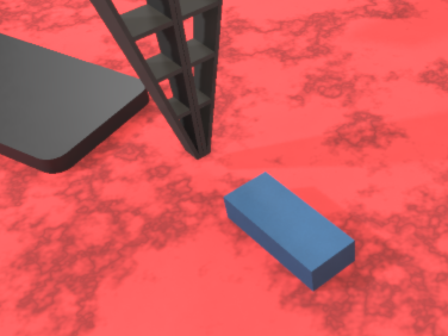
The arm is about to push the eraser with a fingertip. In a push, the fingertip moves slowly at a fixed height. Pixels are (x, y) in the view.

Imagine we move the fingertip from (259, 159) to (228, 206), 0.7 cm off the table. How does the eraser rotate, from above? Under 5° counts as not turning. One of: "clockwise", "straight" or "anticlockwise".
anticlockwise
